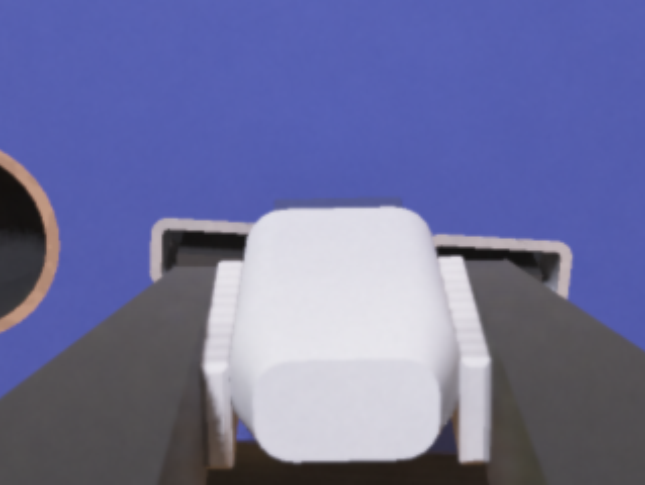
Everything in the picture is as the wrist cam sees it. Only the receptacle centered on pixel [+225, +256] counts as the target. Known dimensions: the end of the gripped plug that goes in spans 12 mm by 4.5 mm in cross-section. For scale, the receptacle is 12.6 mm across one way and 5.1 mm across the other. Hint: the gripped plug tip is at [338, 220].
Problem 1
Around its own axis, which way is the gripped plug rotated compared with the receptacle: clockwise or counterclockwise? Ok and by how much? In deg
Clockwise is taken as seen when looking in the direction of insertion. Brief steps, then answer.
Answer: Across its leading end, its midline runs from [274, 221] to [401, 218]
Matched to the receptacle, that would run from [274, 216] to [401, 223]
So it's rolled about 5° counterclockwise
Final answer: counterclockwise, 5°

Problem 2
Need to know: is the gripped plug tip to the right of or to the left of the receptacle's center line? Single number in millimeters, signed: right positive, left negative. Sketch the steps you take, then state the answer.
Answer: Leading end at [338, 220], receptacle at [225, 256]
Gap along the axis ≈ 5.5 mm
Pushed straight in, it lands at [337, 204]
Its miss has a component of 107.7 px right
Scale that way ≈ 10.17 px/mm
Offset = 107.7 / 10.17 = 10.6 mm
Final answer: +10.6

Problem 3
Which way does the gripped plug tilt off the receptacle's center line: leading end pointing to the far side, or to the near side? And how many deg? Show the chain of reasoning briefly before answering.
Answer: If it were straight, the gripped plug would be seen about 16° from end-on
It's seen about 16° from end-on
Its rear end leans 16 - 16 = 0°
Final answer: 0°

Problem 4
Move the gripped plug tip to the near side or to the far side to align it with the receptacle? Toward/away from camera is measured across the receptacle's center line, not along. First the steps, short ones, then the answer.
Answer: Leading end at [338, 220], receptacle at [225, 256]
Gap along the axis ≈ 5.5 mm
Pushed straight in, it lands at [337, 204]
Its miss has a component of 60.9 px to the near side
Scale that way ≈ 9.73 px/mm
Offset = 60.9 / 9.73 = 6.3 mm
Final answer: far side

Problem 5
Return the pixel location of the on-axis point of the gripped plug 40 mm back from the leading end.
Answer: [345, 381]

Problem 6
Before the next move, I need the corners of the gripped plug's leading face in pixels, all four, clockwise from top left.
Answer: [274, 198], [401, 195], [401, 241], [275, 244]

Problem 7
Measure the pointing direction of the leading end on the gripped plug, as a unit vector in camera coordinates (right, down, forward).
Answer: [0.00, -0.28, 0.96]

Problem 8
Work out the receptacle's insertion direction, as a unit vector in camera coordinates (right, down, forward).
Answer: [0.00, -0.28, 0.96]

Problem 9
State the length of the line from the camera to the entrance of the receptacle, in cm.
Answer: 15.5 cm

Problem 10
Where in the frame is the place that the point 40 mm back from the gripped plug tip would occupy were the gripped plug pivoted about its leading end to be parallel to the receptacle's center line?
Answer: [345, 381]

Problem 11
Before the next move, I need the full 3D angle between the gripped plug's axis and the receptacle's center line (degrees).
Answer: 0°
